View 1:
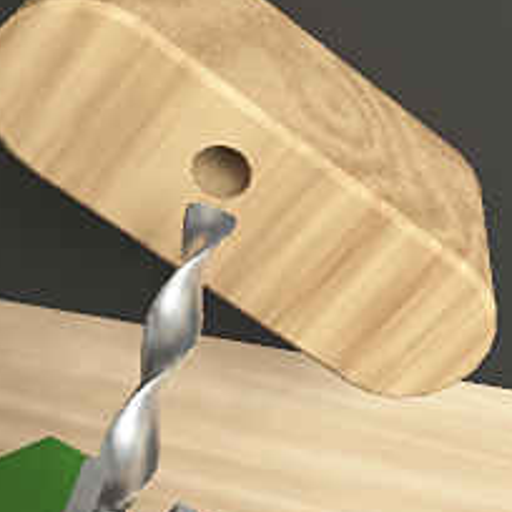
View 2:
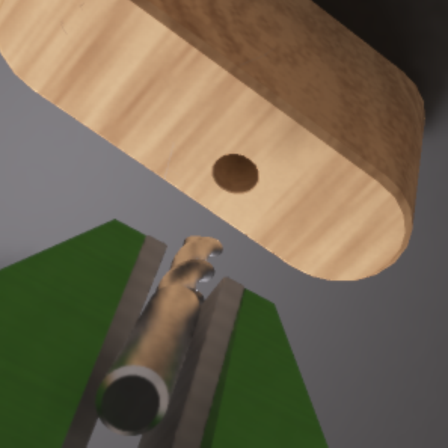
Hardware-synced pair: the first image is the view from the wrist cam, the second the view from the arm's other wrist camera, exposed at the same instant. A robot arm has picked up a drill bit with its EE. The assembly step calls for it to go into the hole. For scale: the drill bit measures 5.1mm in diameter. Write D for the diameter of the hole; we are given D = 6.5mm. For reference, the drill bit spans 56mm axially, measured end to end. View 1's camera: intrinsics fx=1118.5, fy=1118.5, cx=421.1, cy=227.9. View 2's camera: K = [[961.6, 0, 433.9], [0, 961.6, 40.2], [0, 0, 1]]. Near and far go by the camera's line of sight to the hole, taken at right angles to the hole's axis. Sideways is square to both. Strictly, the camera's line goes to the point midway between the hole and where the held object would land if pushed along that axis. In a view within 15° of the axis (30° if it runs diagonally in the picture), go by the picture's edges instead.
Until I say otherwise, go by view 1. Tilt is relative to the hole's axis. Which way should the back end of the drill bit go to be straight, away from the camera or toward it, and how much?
Toward the camera, 29 degrees.
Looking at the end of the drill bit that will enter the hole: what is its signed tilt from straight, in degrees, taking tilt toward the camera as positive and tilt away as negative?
29°
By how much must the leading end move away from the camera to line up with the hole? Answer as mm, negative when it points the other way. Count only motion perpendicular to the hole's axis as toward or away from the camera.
2.5
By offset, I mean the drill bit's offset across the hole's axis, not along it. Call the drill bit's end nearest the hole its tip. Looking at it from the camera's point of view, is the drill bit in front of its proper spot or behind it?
front
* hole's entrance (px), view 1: (220, 173)
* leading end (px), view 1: (212, 213)
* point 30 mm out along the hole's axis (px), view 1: (170, 328)
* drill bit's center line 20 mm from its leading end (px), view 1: (149, 397)
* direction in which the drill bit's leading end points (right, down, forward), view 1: [0.18, -0.82, 0.55]
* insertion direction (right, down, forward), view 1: [-0.01, -0.48, 0.87]
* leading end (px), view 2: (203, 246)
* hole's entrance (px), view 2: (235, 173)
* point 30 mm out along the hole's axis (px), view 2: (173, 326)
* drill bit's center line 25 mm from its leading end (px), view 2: (180, 294)
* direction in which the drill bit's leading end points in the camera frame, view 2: [-0.14, 0.01, 0.99]
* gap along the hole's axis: 13.2 mm
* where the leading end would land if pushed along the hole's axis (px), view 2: (228, 186)
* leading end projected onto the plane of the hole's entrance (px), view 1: (231, 155)
